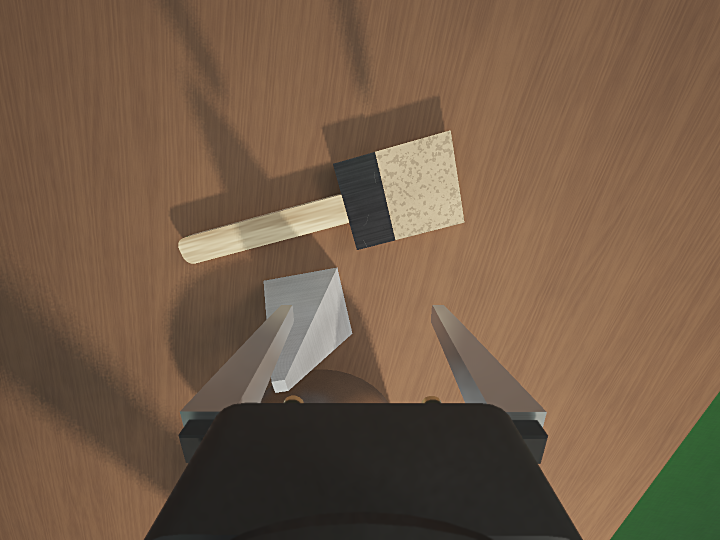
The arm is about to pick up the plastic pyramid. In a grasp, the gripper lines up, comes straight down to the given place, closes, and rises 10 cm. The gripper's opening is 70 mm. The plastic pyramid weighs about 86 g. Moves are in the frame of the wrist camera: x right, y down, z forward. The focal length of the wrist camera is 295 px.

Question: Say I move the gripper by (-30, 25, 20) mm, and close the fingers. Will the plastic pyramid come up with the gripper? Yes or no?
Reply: Yes
